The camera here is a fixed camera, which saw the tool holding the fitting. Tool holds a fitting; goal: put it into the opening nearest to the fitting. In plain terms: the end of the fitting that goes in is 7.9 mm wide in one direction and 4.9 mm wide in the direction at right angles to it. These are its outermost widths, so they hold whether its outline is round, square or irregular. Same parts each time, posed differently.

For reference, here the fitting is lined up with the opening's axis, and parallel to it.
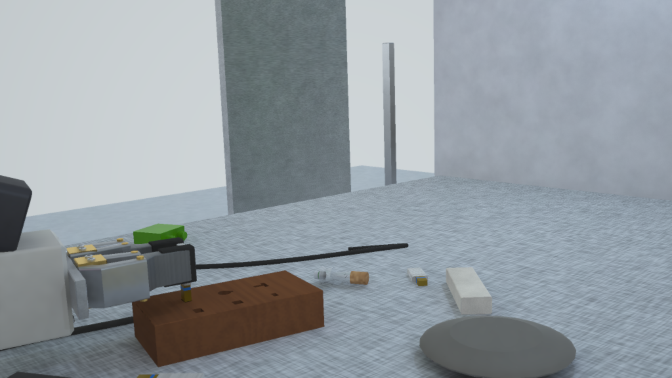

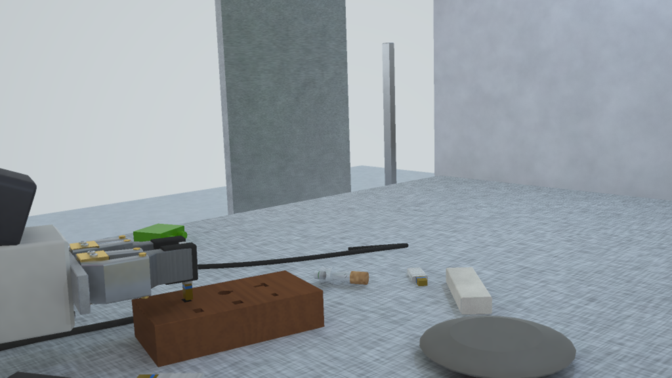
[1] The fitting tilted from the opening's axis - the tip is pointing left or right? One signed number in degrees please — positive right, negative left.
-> 0.0

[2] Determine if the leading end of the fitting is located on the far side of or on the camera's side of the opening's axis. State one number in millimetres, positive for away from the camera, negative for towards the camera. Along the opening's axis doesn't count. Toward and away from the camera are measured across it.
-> 1

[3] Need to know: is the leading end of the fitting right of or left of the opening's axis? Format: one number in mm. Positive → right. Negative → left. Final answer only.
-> 1

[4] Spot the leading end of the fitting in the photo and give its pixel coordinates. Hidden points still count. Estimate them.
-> (188, 298)

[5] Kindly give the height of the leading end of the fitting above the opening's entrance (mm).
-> 1

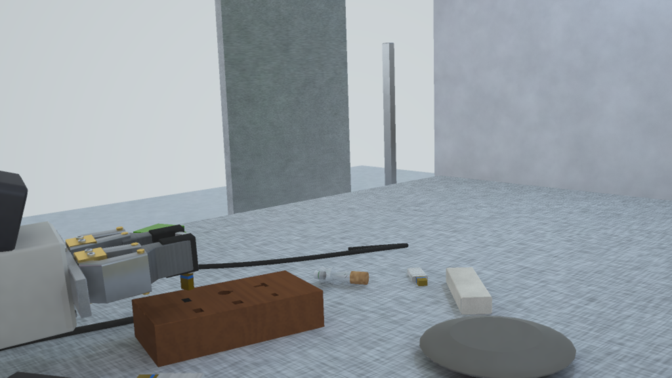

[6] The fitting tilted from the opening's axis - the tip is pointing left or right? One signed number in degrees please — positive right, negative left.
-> 0.0

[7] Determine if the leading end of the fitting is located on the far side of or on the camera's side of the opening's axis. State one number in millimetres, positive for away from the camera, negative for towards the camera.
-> -4

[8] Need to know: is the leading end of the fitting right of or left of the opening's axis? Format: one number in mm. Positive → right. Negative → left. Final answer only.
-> 1

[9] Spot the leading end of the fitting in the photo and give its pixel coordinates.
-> (187, 288)

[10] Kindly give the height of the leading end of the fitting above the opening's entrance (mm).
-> 9
